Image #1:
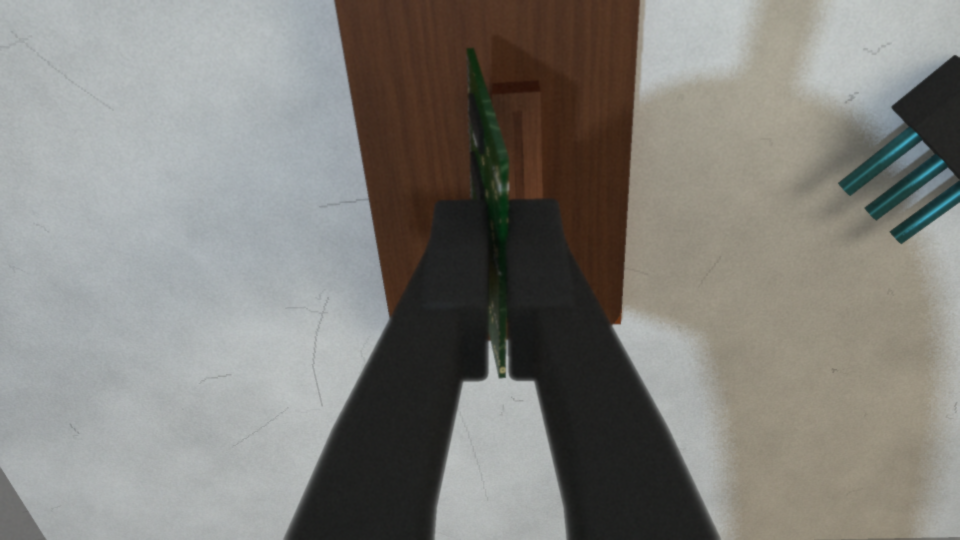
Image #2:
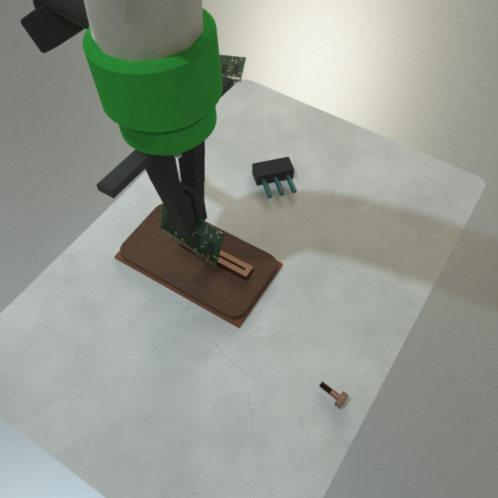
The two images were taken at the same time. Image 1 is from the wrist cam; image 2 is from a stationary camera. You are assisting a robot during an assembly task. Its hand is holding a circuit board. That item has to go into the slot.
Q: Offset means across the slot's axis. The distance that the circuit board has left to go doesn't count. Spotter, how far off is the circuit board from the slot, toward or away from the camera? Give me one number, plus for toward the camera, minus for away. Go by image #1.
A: +20 mm

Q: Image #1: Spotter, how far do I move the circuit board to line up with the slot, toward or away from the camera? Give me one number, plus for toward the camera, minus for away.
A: -20 mm

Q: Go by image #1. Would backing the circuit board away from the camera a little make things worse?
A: No

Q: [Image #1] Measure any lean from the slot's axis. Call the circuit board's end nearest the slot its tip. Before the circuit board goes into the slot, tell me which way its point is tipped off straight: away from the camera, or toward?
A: Toward

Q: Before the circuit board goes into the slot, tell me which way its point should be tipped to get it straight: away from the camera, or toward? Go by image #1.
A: Away

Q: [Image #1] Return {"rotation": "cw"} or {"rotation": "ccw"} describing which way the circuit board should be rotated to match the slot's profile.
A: {"rotation": "ccw"}

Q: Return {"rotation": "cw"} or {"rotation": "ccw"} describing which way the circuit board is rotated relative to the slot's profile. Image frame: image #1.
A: {"rotation": "cw"}

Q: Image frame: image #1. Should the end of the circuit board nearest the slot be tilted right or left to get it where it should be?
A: right

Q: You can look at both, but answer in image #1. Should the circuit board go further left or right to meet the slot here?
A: right

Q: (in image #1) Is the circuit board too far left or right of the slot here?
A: left
